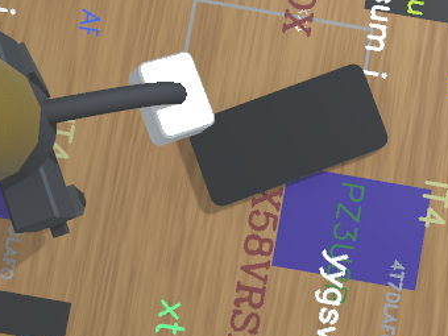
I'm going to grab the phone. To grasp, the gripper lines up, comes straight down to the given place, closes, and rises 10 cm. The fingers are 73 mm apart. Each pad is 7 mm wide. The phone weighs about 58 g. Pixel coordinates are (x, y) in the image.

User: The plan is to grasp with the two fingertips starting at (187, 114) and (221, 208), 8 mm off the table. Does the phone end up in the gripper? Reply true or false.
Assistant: false
